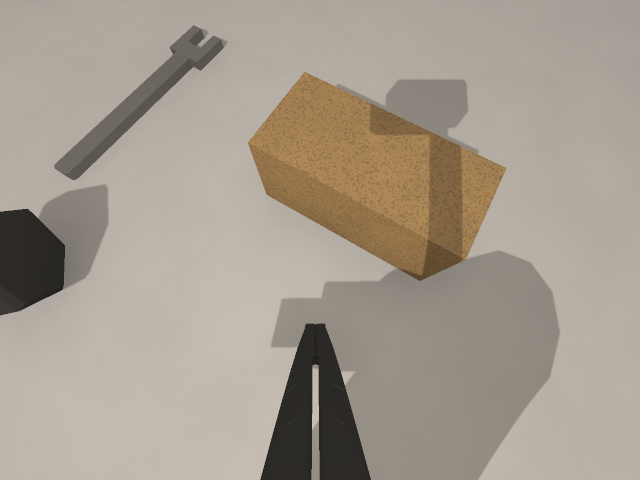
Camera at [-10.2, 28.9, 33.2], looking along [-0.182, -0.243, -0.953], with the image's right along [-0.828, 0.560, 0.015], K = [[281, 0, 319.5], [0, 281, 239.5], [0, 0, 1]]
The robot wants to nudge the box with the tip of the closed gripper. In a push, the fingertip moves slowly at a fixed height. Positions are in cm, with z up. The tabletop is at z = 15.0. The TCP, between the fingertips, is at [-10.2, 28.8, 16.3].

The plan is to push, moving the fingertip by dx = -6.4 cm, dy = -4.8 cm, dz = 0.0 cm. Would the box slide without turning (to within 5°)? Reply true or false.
true

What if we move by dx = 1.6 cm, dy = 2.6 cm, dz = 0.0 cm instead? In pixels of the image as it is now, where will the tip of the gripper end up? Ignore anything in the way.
[318, 388]

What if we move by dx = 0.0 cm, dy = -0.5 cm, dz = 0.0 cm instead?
[310, 320]
